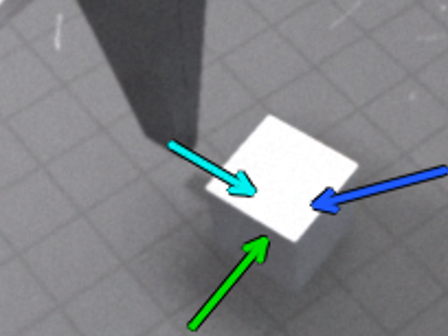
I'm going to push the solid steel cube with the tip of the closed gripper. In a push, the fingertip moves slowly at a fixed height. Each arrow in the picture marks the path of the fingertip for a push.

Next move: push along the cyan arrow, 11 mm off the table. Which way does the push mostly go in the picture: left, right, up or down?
right

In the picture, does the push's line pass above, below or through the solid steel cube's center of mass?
Through it

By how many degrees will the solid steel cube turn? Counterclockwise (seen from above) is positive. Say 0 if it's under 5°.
0
